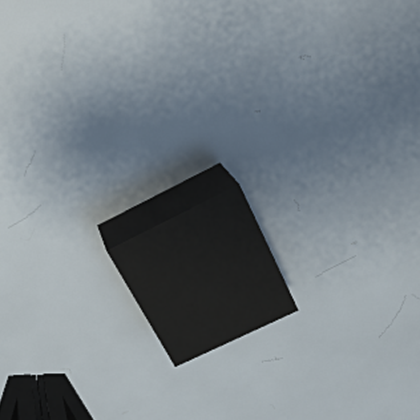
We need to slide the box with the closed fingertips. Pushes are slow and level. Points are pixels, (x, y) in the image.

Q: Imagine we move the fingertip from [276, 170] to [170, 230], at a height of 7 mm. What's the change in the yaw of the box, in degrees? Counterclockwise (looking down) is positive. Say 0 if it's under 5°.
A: 37
